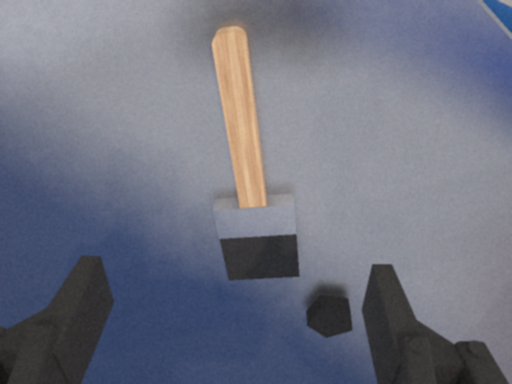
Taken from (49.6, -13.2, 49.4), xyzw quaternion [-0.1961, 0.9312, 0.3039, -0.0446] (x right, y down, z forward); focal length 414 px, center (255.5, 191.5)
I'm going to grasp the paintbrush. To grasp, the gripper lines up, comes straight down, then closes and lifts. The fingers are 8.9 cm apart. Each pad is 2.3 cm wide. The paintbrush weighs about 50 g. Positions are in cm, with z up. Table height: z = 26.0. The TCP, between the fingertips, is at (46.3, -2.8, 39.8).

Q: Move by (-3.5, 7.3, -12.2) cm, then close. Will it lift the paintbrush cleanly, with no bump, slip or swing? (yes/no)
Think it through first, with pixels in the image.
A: Open fingertips: (193, 227) and (321, 230)
Their height above the table: 1.6 cm
Way in: clear.
Between the pads: nothing. They close 0.3 cm short of it.
Answer: no

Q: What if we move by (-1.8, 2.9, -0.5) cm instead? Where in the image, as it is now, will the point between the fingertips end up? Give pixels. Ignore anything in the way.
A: (253, 332)

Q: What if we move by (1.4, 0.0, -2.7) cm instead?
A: (206, 219)

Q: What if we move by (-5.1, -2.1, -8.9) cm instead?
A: (355, 156)

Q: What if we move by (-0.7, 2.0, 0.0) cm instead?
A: (232, 323)

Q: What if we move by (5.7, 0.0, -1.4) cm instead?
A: (86, 204)

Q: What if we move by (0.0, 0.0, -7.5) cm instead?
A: (247, 167)

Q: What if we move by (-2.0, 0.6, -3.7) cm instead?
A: (281, 240)
